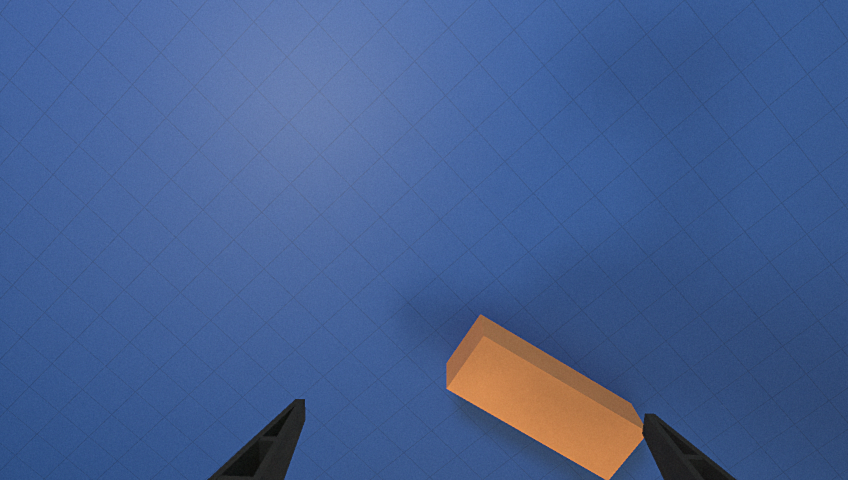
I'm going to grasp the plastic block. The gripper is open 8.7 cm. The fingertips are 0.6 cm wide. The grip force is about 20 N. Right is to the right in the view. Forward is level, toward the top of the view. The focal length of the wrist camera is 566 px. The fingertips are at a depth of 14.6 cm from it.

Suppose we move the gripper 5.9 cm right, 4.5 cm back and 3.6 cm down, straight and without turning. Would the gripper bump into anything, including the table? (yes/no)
no

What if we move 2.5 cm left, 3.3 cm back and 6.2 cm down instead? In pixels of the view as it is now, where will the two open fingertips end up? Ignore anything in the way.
(284, 395) and (512, 405)

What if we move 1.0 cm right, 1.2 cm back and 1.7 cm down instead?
(354, 416) and (653, 428)

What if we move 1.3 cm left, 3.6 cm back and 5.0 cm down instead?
(307, 421) and (550, 431)

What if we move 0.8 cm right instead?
(336, 409) and (675, 424)

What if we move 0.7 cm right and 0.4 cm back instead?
(330, 422) and (667, 436)

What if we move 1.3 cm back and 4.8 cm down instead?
(340, 367) and (591, 377)

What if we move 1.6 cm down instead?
(318, 379) and (624, 392)
